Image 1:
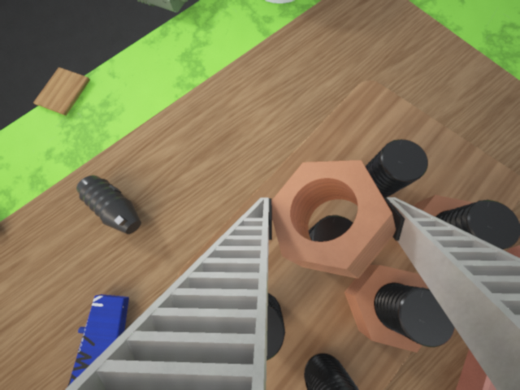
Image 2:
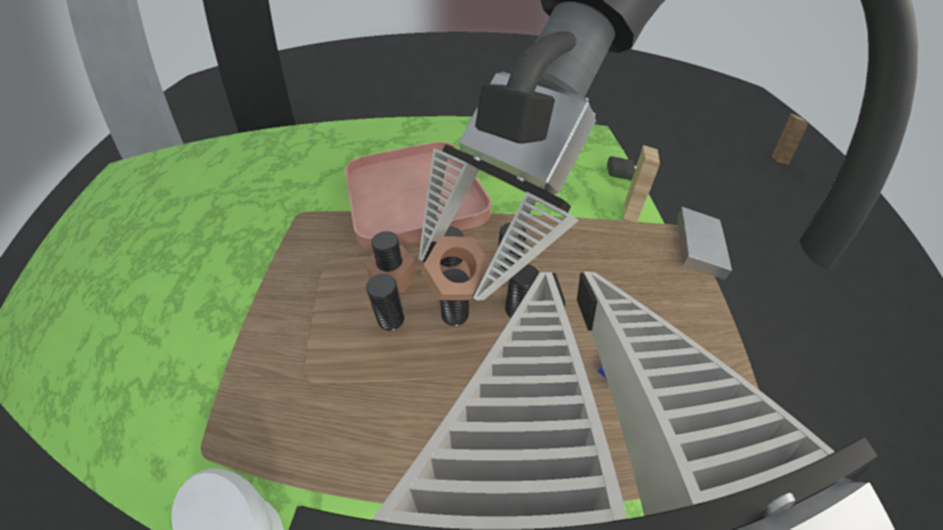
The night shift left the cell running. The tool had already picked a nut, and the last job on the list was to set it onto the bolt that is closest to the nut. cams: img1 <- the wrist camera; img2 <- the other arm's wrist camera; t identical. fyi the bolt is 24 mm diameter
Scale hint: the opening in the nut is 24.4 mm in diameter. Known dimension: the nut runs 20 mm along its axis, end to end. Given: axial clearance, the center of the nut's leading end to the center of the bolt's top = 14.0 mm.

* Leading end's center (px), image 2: [452, 272]
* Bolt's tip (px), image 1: [337, 239]
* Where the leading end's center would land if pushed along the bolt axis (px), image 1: [328, 230]

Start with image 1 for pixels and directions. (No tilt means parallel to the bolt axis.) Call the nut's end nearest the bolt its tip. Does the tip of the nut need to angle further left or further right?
Further left

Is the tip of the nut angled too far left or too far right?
Too far right
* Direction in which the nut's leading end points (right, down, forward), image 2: [-0.23, 0.26, 0.94]
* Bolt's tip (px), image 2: [453, 279]

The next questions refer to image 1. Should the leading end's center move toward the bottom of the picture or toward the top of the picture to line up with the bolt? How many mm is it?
4 mm down
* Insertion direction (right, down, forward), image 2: [-0.02, 0.67, 0.75]
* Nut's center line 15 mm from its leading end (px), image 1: [325, 213]
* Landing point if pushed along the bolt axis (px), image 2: [453, 285]

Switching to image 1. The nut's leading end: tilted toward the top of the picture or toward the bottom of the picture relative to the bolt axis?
Down

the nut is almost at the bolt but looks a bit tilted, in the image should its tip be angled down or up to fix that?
its tip should be angled up.
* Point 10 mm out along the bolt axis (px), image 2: [453, 270]
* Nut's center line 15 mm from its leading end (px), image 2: [456, 267]
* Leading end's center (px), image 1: [336, 226]
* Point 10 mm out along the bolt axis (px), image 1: [342, 237]

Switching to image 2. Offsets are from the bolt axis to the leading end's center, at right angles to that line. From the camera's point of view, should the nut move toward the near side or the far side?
Toward the far side.

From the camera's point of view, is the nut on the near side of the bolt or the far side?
The near side.
